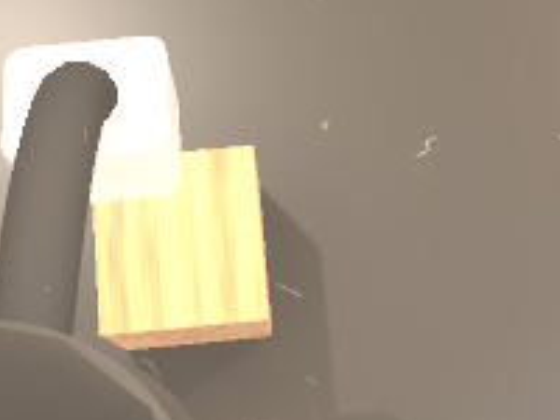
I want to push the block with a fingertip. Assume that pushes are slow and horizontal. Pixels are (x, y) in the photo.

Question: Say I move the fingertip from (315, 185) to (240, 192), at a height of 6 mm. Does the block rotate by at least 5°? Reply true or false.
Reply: true
